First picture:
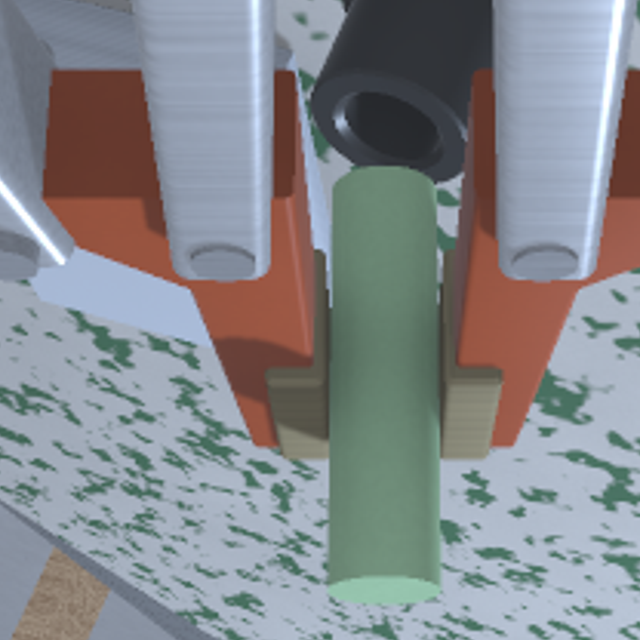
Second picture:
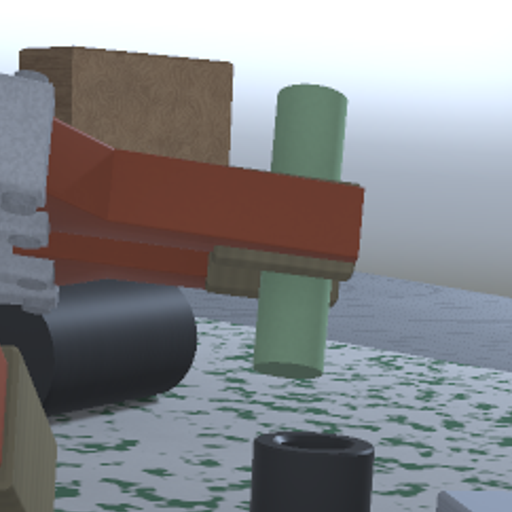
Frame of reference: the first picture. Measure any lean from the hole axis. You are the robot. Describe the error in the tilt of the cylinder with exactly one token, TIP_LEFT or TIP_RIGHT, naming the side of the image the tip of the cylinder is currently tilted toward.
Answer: TIP_LEFT

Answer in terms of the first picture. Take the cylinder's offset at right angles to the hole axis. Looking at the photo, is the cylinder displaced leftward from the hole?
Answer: No

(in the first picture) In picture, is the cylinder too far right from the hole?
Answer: Yes

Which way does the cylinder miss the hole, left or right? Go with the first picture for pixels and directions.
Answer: right

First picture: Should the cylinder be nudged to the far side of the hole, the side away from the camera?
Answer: Yes

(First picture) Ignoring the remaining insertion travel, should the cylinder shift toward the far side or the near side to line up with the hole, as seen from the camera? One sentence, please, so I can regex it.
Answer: It should shift toward the far side.
